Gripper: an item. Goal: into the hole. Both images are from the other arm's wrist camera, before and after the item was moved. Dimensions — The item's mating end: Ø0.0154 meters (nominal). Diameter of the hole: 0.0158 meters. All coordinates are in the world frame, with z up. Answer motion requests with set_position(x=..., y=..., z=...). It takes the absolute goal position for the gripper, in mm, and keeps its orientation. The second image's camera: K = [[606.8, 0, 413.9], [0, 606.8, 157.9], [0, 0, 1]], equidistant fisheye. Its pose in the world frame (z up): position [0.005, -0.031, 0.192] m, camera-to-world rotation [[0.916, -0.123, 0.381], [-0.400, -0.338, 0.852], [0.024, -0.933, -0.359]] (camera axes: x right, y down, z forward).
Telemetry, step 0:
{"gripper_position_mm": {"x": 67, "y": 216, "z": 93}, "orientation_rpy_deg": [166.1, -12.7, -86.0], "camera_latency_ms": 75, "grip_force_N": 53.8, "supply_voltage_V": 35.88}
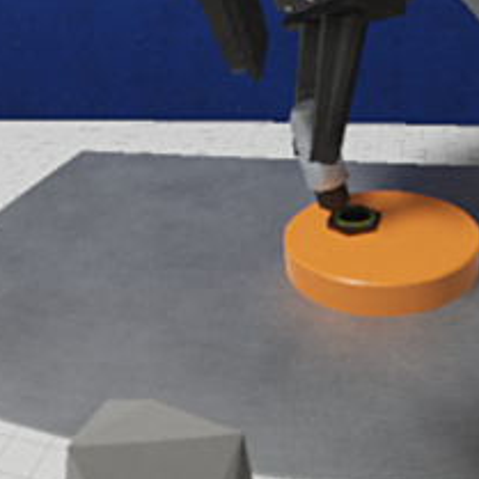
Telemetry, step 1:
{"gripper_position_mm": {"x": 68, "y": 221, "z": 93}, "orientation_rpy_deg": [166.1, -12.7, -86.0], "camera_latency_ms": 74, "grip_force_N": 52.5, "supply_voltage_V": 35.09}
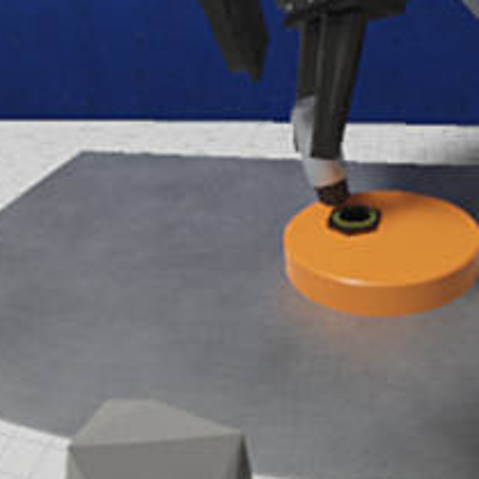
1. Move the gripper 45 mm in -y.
set_position(x=68, y=176, z=93)
